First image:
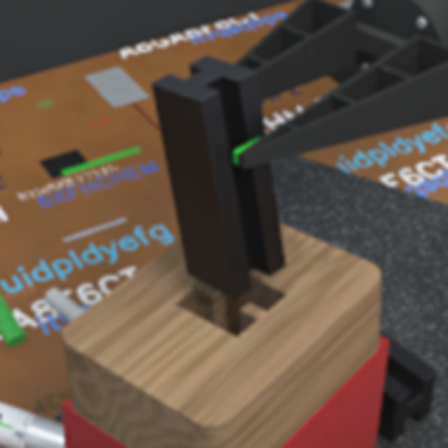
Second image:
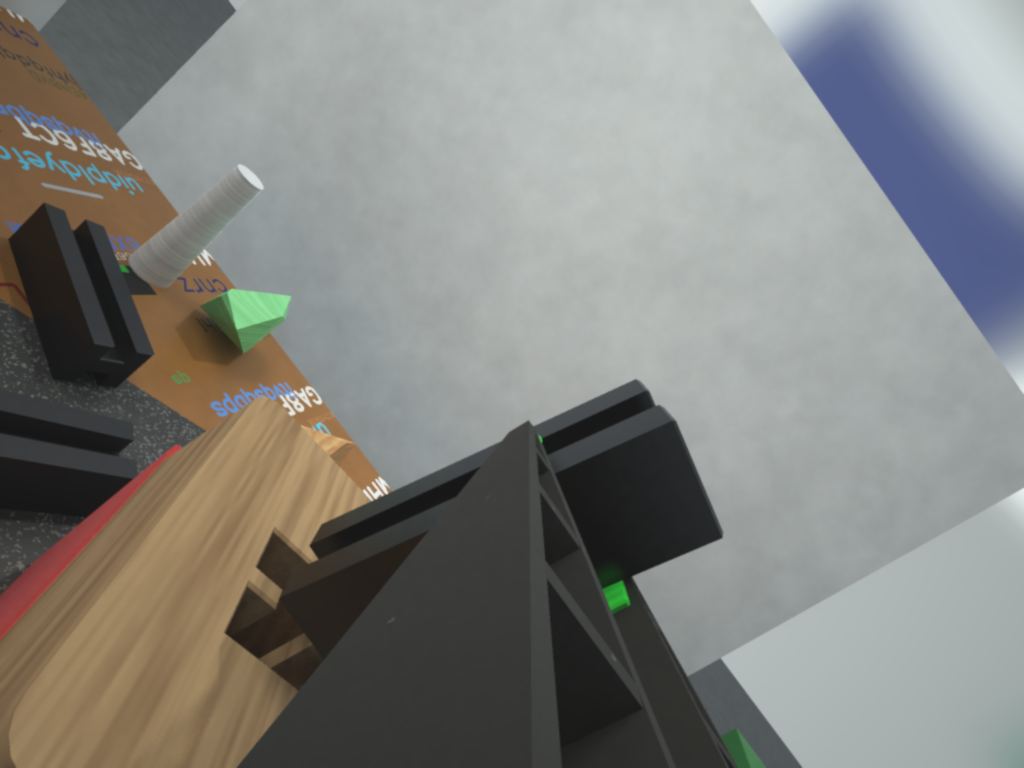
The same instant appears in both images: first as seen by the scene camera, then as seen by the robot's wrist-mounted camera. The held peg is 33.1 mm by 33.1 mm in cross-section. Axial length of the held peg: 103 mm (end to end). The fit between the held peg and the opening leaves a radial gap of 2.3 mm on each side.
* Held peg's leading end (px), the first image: (236, 271)
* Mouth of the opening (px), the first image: (230, 297)
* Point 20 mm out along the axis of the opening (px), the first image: (228, 263)
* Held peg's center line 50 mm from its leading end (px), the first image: (220, 179)
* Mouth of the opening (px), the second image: (301, 615)
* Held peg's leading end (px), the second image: (332, 604)
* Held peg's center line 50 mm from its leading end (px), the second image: (495, 532)
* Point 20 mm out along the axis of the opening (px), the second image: (356, 583)
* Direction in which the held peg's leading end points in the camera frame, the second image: [-0.90, 0.43, 0.10]
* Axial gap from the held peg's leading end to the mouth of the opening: 13.3 mm
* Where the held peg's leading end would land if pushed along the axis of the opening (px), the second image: (295, 626)
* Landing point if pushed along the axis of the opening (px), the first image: (237, 293)

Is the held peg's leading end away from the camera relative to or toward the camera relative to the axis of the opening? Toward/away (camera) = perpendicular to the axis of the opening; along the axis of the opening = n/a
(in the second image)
Toward

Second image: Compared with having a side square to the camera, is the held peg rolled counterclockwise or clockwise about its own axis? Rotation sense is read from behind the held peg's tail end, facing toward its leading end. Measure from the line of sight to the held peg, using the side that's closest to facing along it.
Counterclockwise

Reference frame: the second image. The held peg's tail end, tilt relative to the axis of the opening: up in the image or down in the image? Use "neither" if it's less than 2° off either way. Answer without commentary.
Down

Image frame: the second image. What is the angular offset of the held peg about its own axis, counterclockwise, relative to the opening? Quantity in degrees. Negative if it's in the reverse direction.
-8.4

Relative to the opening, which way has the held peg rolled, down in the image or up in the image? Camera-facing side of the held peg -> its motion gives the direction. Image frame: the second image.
Up

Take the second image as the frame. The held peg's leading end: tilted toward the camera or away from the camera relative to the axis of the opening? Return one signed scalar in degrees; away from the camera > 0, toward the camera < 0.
-4.5

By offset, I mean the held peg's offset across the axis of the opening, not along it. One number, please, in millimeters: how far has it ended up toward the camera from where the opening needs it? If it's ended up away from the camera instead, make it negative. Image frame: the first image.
-2.8 mm

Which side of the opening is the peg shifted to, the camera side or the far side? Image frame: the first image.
The far side, 2.8 mm.

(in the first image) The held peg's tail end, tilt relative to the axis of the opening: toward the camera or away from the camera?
Away

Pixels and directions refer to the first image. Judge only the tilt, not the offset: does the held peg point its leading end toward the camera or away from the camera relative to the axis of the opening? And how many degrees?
Toward, 4.1°
